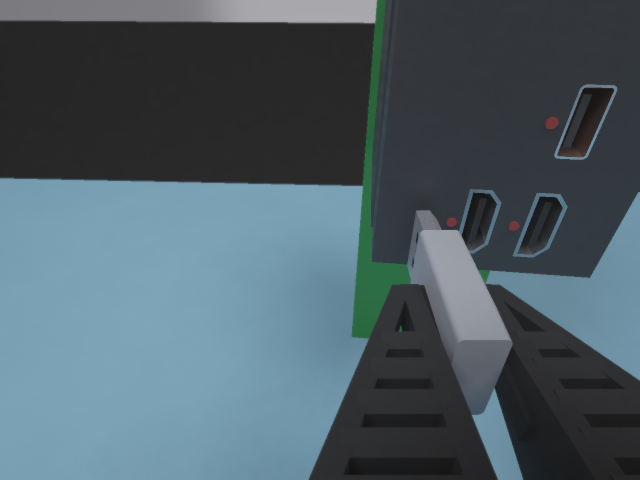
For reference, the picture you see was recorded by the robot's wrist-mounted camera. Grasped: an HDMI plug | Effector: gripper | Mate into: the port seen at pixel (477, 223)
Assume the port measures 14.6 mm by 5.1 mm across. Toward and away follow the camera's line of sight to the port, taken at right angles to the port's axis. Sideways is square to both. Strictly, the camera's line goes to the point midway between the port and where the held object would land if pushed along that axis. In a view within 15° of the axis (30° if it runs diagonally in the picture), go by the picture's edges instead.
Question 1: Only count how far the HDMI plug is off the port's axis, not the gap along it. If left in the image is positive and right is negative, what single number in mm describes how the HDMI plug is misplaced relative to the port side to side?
+11 mm
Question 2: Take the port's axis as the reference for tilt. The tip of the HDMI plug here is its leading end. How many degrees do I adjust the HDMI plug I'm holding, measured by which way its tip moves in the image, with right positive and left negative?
7°
